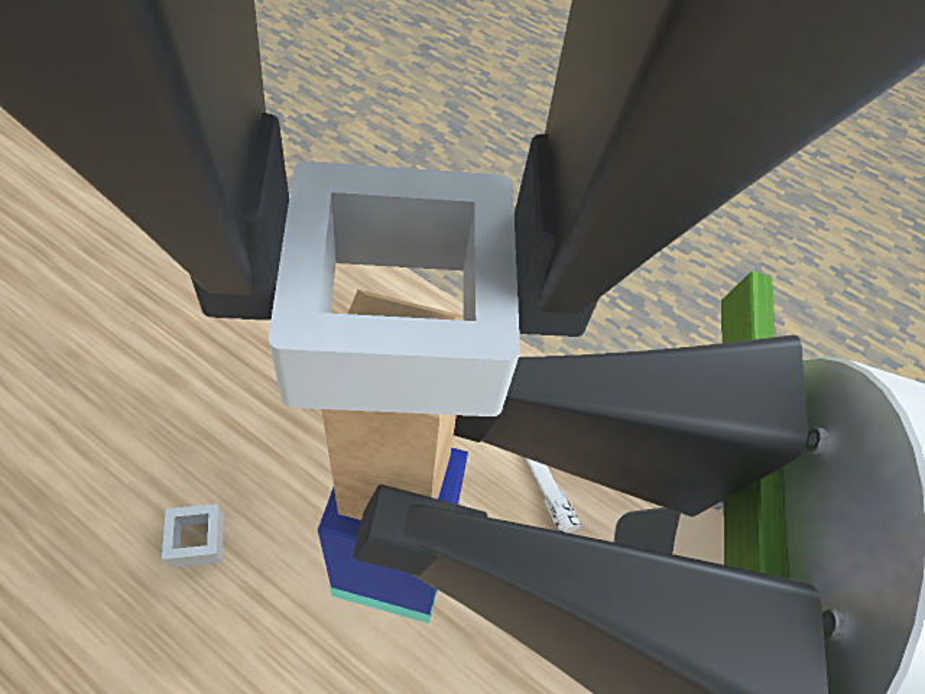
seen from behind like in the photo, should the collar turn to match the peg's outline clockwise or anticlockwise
clockwise
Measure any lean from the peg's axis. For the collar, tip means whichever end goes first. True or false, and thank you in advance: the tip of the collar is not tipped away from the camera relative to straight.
False
